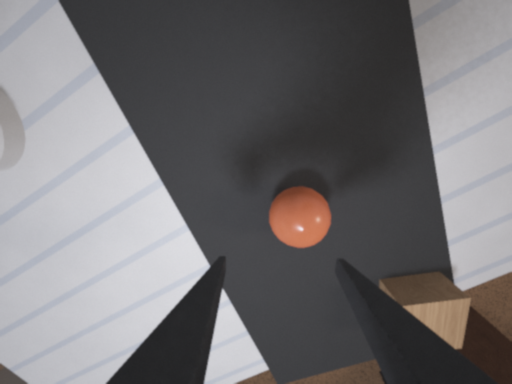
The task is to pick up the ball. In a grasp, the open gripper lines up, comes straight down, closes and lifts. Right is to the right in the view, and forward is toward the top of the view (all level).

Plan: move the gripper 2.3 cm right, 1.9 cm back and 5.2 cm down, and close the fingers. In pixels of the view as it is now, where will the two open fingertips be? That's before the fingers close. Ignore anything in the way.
(260, 244) and (339, 245)

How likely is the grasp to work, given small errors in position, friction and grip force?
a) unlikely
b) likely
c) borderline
a

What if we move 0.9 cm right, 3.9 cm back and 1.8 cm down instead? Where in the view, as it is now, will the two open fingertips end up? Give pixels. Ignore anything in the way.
(243, 290) and (333, 292)

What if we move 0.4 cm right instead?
(232, 262) and (342, 264)

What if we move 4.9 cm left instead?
(149, 262) and (259, 264)

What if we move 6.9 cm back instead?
(230, 341) and (324, 343)

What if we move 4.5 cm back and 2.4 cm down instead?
(232, 291) and (319, 292)

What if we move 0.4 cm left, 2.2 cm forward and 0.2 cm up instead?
(217, 233) and (334, 236)

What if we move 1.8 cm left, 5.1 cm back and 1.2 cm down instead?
(207, 309) and (299, 311)

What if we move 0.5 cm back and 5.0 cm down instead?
(234, 230) and (315, 232)
